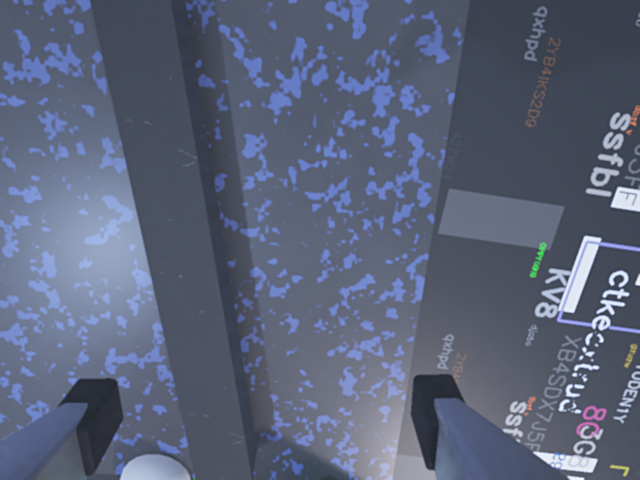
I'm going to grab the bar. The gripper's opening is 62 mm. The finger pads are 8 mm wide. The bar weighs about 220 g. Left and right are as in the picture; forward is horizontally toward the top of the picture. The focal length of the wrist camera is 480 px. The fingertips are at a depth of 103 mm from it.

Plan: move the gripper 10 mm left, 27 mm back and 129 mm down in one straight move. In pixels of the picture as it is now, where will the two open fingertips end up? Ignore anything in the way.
(208, 273) and (336, 272)

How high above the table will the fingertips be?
36 mm

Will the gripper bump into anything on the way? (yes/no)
no

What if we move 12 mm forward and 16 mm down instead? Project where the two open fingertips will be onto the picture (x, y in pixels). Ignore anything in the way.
(139, 311) and (401, 308)

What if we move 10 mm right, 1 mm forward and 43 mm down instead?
(208, 301) and (416, 299)

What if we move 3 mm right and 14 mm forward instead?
(125, 343) and (428, 340)

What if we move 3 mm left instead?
(108, 400) and (398, 396)
